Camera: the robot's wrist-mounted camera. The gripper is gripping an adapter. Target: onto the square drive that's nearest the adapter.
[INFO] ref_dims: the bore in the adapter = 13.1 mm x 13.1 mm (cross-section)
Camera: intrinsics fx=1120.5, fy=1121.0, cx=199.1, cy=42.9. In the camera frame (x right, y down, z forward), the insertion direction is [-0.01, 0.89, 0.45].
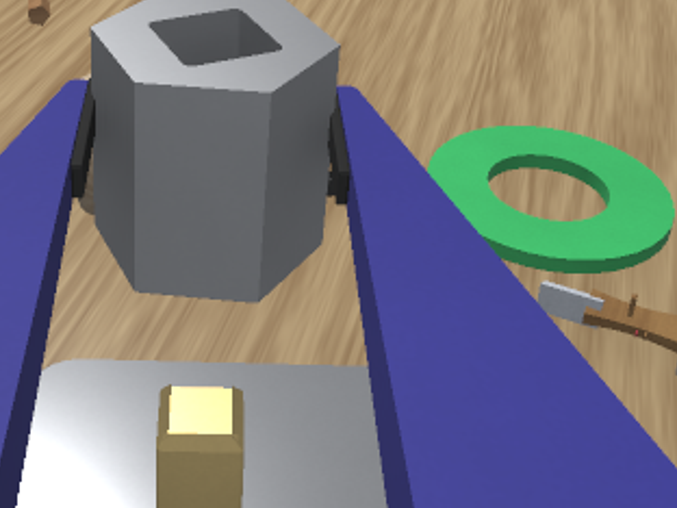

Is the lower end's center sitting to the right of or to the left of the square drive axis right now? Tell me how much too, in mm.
right, 0.4 mm
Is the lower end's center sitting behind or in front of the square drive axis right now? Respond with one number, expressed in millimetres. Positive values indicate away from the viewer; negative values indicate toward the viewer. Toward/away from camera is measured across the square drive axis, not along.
+0.6
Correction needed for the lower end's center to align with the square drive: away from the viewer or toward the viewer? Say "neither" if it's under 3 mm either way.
neither
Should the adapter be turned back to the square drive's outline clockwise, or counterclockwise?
clockwise
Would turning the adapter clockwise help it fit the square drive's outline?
Yes.
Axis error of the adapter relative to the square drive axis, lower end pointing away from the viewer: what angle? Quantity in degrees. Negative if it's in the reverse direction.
-0.2
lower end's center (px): (207, 235)
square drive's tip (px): (201, 410)
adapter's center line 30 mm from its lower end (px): (214, 36)
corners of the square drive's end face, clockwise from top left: (167, 383), (236, 385), (237, 438), (163, 436)
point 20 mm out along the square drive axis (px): (203, 302)
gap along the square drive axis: 31.0 mm
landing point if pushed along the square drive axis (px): (204, 406)
